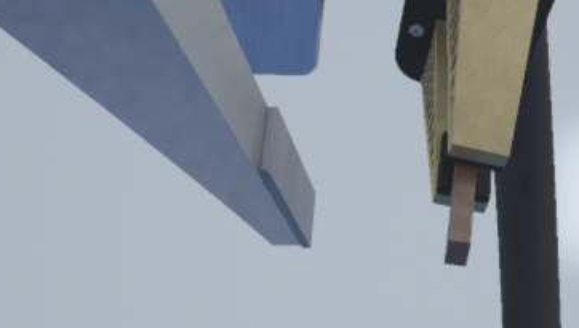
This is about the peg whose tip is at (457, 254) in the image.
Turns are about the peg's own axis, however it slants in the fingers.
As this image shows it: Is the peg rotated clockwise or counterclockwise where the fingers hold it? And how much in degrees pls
8° counterclockwise
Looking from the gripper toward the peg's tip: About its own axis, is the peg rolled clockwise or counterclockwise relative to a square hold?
Clockwise
